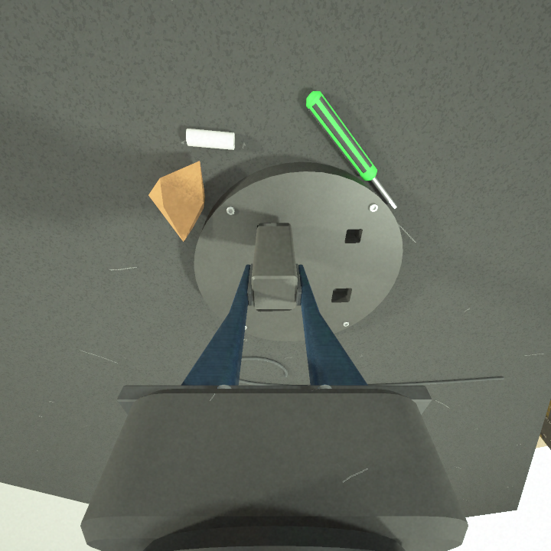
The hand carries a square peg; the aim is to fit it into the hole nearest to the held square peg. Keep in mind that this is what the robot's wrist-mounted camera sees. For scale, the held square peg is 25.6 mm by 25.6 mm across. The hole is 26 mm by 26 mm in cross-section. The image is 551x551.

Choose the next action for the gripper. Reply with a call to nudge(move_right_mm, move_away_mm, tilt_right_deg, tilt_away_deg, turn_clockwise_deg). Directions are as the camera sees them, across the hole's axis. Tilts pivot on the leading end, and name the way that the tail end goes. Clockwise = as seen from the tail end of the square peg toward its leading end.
nudge(-0.3, 4.4, 2, 0, 0)
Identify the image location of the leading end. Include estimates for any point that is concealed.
x=274, y=240
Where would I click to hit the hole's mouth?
x=273, y=238
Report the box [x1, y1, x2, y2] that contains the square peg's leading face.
[258, 226, 290, 253]
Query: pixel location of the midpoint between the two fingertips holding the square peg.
x=274, y=269
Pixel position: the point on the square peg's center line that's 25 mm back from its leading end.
x=274, y=259
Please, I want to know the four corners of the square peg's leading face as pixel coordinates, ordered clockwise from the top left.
x=258, y=226, x=290, y=226, x=289, y=253, x=259, y=253
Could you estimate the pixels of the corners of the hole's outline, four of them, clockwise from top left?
x=256, y=223, x=290, y=223, x=289, y=251, x=258, y=252
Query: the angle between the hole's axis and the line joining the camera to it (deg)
30
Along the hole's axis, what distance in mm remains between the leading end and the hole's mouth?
11.3 mm
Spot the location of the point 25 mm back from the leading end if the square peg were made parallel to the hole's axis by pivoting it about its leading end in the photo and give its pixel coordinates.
x=275, y=259
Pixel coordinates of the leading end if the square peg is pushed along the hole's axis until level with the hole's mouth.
x=273, y=233
